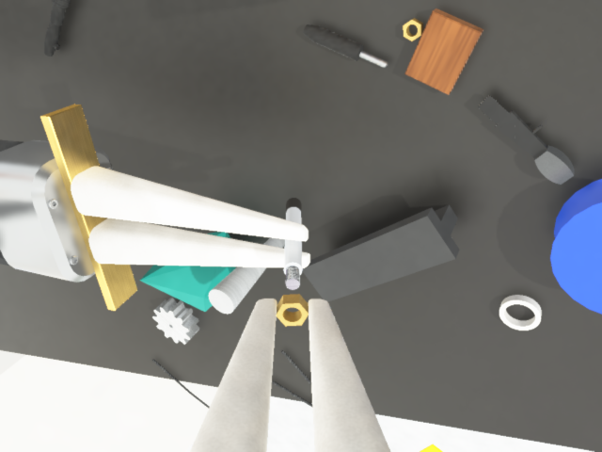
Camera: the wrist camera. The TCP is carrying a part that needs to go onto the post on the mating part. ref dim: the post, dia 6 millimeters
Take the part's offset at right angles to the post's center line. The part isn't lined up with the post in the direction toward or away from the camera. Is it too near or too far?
Too near

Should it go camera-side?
No.
